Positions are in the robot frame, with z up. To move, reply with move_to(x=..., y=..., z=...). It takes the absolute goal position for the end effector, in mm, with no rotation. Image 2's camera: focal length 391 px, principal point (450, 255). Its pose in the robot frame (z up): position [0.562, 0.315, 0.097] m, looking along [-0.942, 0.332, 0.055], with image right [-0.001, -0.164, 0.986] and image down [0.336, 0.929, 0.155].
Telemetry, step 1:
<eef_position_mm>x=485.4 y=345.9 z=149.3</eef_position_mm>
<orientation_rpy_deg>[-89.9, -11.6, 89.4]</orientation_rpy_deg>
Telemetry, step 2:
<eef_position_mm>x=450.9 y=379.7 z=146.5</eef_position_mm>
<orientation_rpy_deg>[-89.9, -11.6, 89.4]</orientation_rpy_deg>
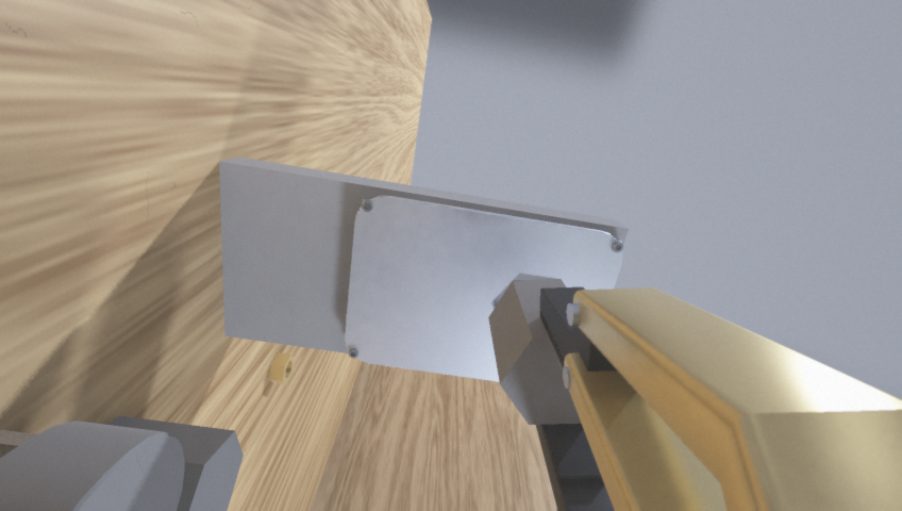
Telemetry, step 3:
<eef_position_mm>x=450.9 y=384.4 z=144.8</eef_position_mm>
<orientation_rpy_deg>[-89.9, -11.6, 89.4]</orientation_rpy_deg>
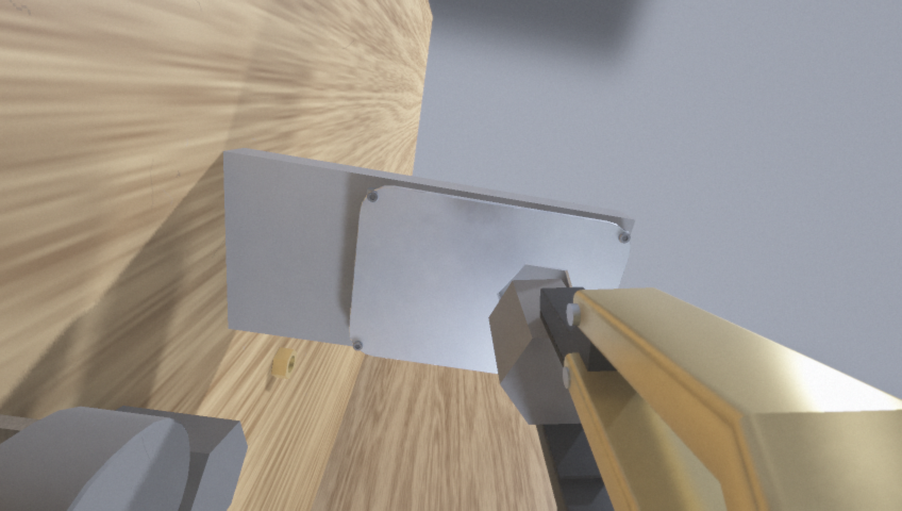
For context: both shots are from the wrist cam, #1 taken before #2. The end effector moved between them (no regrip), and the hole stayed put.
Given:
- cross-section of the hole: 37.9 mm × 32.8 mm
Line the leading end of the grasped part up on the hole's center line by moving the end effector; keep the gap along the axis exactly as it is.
move_to(x=450.9, y=390.5, z=153.8)
